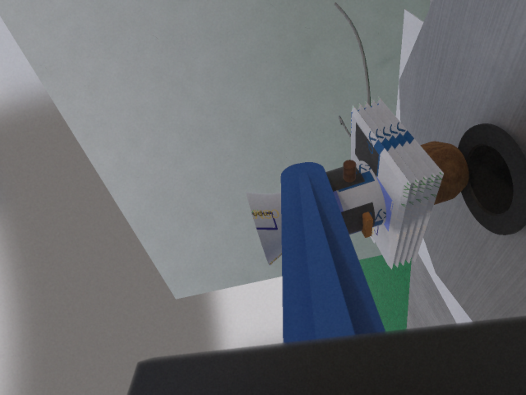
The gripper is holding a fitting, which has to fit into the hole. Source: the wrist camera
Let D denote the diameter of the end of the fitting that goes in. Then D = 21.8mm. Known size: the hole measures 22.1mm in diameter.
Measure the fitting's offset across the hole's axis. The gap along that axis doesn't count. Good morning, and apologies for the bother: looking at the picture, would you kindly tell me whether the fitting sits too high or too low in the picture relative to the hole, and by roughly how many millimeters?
Too high, by 7 mm

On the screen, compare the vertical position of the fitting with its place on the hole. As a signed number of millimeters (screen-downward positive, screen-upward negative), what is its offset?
-7 mm

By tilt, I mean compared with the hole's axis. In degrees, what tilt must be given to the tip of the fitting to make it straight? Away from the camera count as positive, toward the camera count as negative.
-3°

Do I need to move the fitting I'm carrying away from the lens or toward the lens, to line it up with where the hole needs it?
I need to move it toward the lens.

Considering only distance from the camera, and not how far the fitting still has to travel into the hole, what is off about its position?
It is too far from the camera

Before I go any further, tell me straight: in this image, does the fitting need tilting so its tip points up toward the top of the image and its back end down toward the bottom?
No
